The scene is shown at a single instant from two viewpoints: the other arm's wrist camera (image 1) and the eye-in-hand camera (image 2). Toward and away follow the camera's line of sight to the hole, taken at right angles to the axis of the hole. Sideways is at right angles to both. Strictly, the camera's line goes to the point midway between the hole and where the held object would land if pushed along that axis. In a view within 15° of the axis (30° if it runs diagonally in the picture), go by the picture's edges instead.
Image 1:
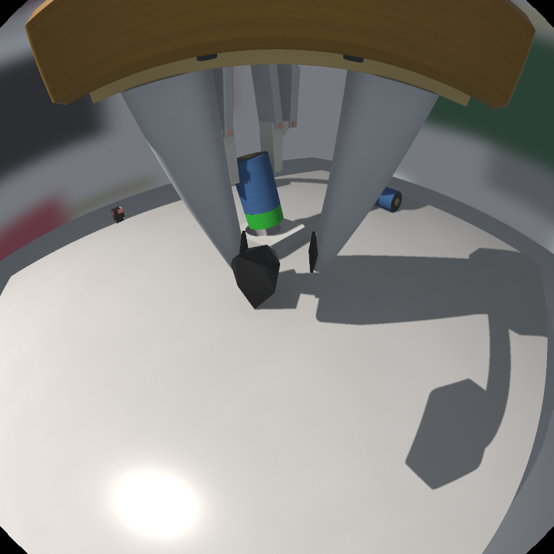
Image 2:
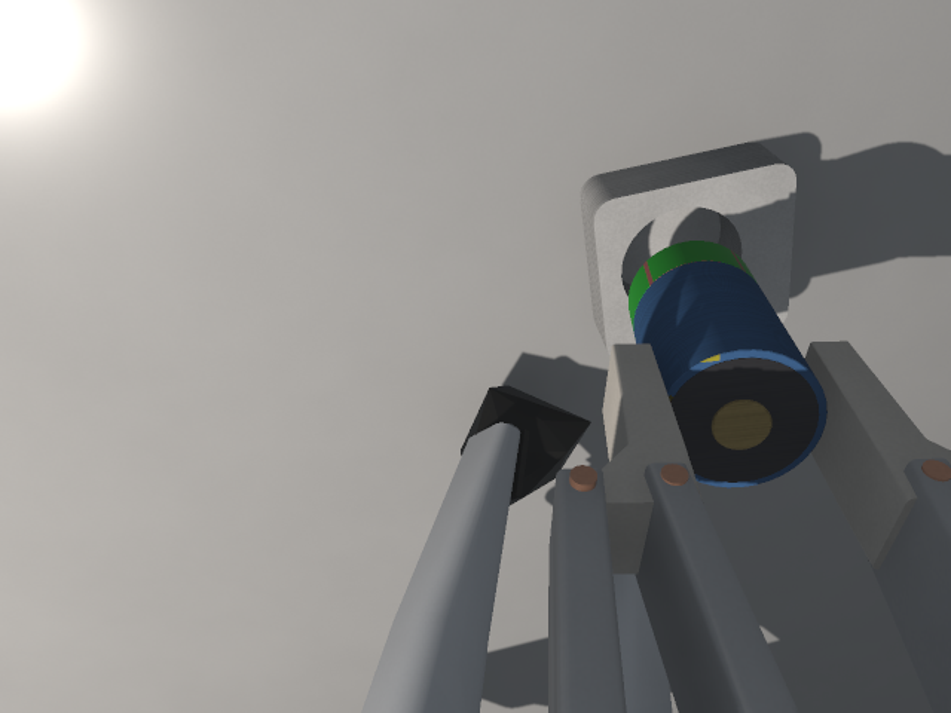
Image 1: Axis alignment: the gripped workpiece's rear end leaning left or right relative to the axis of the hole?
left

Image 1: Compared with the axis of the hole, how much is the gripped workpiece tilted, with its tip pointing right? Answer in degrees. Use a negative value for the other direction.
11

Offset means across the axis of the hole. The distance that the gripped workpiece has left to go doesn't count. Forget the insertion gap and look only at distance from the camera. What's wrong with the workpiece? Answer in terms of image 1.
Too close to the camera.

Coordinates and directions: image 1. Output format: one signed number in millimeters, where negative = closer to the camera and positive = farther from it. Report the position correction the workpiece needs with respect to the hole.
4.4

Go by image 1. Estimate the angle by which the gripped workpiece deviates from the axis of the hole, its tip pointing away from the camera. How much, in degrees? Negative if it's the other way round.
1

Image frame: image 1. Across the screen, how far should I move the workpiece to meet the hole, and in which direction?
3.0 mm to the left

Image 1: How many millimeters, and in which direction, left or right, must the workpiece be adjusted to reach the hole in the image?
3.0 mm, left

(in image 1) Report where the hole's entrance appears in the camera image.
(263, 228)

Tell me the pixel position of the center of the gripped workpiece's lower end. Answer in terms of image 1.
(265, 220)

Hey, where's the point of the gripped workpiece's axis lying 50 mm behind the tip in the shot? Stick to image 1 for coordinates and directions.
(251, 168)

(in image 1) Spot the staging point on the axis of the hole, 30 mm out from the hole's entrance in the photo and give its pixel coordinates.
(261, 198)

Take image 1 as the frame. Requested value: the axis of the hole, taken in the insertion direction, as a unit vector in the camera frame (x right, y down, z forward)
[0.03, 0.79, 0.61]

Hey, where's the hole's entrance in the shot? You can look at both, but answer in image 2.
(681, 264)

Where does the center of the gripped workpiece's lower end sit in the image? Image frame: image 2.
(690, 298)

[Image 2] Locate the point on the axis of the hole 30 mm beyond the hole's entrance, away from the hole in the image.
(720, 320)

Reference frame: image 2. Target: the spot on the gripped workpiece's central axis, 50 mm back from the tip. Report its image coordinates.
(729, 394)

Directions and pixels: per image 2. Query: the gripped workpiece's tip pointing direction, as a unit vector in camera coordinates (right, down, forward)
[0.08, -0.49, 0.87]

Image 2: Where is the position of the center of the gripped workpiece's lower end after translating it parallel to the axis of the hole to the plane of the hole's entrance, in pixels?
(679, 281)

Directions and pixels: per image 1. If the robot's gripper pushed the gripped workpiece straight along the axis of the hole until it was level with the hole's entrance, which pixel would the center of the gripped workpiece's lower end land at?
(266, 230)

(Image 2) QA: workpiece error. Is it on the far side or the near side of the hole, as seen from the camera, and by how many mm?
Far side, 4.3 mm

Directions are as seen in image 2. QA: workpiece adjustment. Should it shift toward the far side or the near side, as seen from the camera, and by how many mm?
Near side, 4.3 mm

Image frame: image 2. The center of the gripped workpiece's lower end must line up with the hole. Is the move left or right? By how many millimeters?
right, 3.2 mm

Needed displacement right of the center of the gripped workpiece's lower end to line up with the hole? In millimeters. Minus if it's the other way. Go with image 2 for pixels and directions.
3.2
